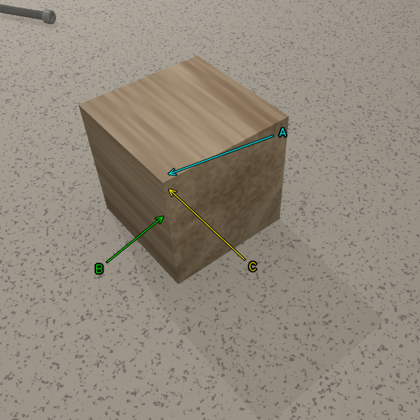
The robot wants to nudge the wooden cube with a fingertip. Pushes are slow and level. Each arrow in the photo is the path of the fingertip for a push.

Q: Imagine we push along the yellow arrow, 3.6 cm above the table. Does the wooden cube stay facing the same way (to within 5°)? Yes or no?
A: No
